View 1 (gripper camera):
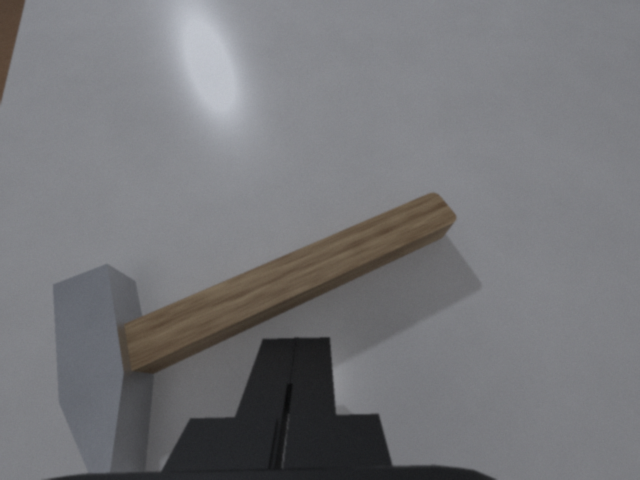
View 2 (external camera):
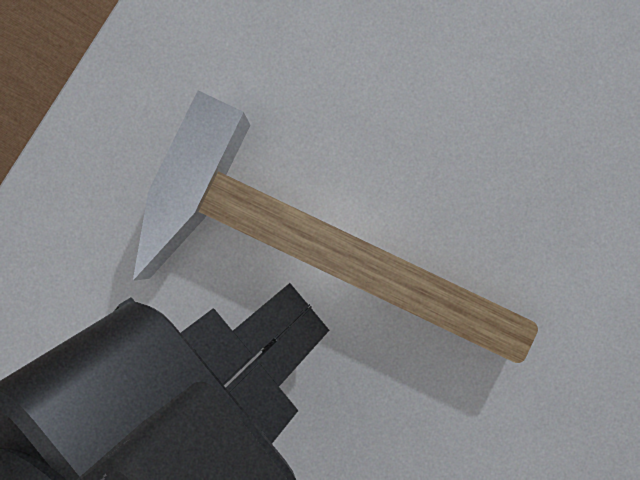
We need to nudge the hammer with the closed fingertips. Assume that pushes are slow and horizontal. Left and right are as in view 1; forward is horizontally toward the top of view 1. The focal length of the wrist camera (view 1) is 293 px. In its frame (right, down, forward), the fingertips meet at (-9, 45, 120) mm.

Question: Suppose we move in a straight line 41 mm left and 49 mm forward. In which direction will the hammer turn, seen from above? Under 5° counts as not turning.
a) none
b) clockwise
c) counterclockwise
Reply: c
